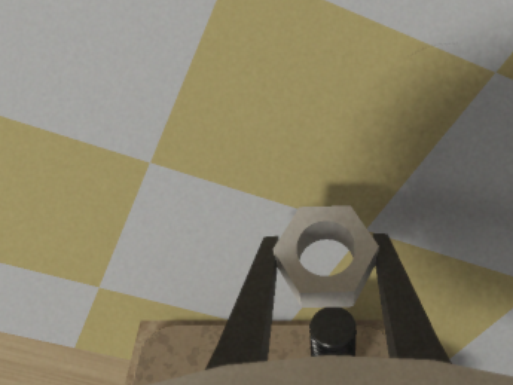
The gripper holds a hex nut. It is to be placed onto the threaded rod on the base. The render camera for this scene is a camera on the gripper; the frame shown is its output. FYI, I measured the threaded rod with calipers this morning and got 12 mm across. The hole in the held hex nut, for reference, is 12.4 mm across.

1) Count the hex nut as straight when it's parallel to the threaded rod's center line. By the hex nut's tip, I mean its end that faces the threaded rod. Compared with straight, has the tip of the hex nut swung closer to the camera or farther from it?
farther

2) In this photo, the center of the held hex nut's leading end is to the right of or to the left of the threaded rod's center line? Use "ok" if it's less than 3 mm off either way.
ok

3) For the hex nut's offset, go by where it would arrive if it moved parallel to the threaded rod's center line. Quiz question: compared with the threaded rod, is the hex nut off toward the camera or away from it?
Away from it

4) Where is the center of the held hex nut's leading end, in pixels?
(326, 265)

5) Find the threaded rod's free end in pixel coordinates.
(332, 325)

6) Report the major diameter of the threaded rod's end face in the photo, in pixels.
46 px

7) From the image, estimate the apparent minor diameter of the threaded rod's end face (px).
41 px

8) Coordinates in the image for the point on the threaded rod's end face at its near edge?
(333, 346)

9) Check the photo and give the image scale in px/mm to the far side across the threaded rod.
3.6

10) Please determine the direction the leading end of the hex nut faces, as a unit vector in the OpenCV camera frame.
[0.01, 0.51, 0.86]

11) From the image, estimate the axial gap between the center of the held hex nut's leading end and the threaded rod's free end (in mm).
24.3 mm

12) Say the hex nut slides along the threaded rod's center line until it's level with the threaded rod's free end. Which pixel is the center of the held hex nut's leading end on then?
(327, 323)
